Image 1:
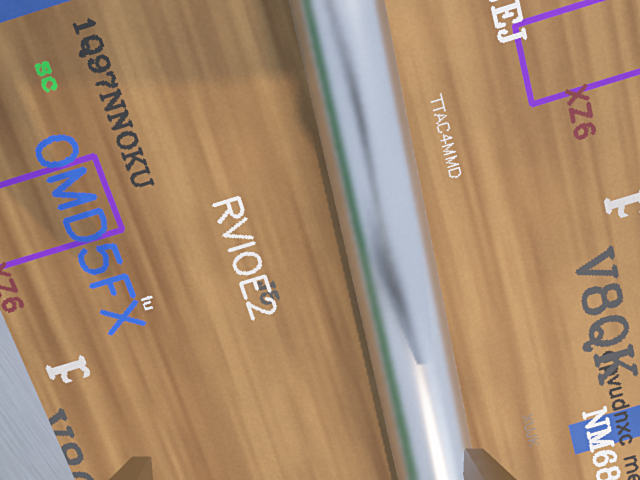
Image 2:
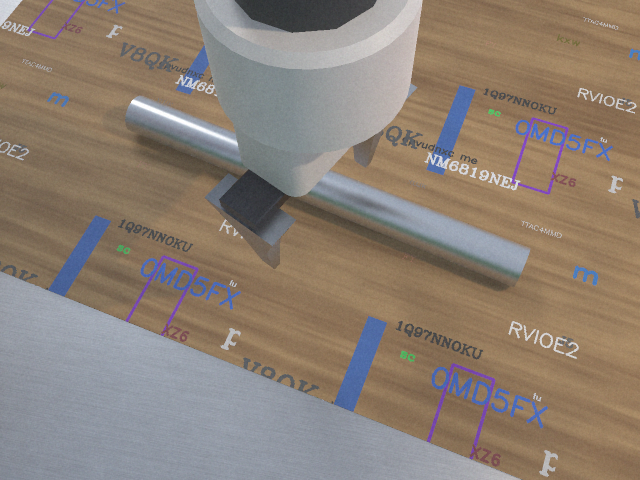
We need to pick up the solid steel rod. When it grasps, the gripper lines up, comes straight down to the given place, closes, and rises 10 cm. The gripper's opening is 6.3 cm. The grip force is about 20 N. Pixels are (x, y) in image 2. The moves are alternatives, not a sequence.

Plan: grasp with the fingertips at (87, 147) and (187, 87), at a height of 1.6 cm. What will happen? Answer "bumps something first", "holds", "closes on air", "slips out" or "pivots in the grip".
slips out

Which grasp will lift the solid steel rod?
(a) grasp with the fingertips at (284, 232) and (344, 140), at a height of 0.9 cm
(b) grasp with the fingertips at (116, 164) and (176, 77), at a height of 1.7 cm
(a)

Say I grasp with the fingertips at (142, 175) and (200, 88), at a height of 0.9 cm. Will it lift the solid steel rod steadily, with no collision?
No
